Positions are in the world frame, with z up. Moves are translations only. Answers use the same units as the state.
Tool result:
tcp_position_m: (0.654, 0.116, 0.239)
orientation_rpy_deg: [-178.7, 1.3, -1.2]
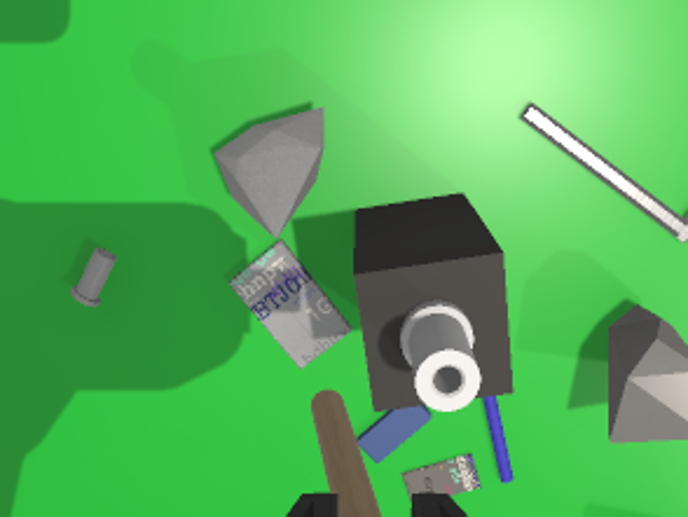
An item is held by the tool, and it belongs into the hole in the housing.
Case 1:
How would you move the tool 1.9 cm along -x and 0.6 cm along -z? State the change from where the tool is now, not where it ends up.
(-0.019, 0.000, -0.006)
